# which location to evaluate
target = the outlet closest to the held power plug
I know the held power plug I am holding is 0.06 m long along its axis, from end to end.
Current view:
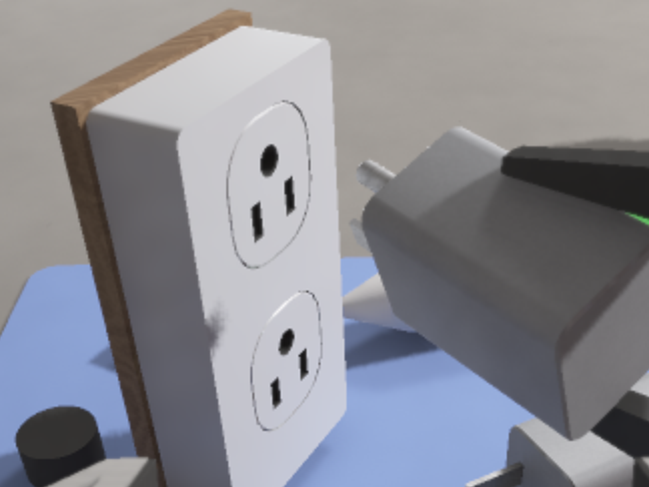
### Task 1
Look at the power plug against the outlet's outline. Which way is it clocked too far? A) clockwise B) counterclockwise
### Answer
B
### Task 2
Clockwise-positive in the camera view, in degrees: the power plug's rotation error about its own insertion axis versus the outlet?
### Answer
-22°
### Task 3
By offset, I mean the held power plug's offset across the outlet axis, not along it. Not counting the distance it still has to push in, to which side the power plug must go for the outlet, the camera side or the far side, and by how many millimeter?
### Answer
To the far side, 2.8 mm.
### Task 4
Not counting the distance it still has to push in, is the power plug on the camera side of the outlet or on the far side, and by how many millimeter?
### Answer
On the camera side, 2.8 mm.
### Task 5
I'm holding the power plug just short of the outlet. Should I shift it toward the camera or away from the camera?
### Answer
I should shift it away from the camera.
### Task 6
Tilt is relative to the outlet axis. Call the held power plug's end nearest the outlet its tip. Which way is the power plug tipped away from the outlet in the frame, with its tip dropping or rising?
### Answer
rising
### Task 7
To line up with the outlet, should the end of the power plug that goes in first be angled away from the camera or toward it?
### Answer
toward
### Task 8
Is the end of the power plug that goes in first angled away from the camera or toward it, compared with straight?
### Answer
away
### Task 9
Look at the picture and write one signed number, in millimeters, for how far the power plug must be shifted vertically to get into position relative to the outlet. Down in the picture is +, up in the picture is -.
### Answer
+3.6 mm
